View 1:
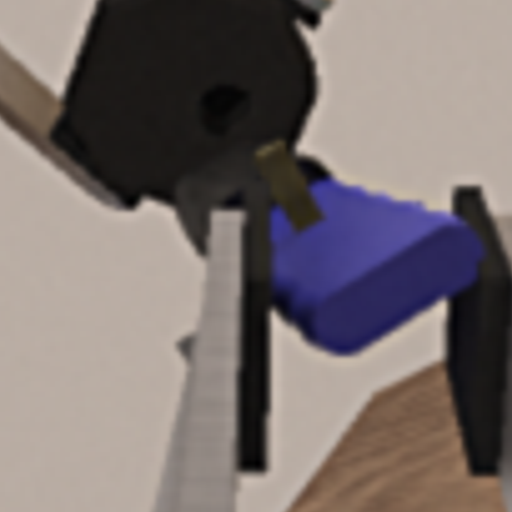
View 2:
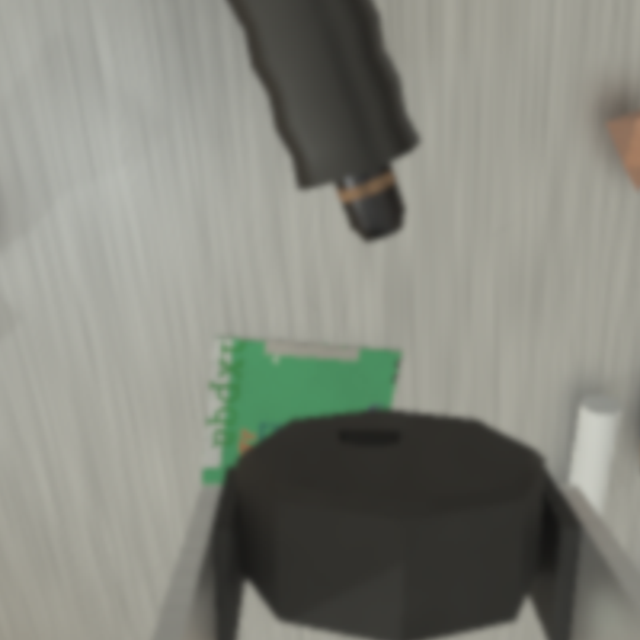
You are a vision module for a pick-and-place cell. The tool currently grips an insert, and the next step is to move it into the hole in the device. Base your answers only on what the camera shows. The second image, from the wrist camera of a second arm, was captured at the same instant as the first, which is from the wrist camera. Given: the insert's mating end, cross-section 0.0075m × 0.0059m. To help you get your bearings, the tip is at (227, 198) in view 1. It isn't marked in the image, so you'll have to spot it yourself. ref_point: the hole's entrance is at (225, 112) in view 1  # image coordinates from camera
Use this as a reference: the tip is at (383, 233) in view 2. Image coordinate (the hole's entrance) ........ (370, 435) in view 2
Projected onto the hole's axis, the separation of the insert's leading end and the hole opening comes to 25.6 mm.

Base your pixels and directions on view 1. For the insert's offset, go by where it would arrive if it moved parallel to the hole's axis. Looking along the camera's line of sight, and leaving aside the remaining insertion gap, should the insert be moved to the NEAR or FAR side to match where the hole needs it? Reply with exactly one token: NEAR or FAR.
NEAR

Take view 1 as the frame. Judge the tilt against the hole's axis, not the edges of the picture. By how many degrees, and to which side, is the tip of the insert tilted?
9° to the left

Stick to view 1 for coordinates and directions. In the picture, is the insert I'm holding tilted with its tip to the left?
Yes

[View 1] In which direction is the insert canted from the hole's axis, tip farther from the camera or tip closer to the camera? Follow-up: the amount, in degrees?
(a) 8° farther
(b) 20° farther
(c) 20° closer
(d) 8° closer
b

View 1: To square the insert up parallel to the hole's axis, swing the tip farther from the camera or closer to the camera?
closer

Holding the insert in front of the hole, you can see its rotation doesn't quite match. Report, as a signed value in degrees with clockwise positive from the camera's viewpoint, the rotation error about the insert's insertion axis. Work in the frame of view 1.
+18 degrees

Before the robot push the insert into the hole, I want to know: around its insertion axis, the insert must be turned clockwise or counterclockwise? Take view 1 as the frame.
Counterclockwise
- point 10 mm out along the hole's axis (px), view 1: (224, 136)
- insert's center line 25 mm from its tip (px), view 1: (258, 214)
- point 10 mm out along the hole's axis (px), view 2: (371, 360)
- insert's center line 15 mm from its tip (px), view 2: (342, 117)
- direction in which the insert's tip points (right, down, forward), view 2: [0.35, 0.87, 0.34]
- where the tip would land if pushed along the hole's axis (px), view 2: (380, 429)
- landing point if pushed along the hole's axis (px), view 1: (230, 129)

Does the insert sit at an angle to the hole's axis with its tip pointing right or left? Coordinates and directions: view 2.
right

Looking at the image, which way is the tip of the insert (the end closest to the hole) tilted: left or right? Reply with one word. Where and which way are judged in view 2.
right
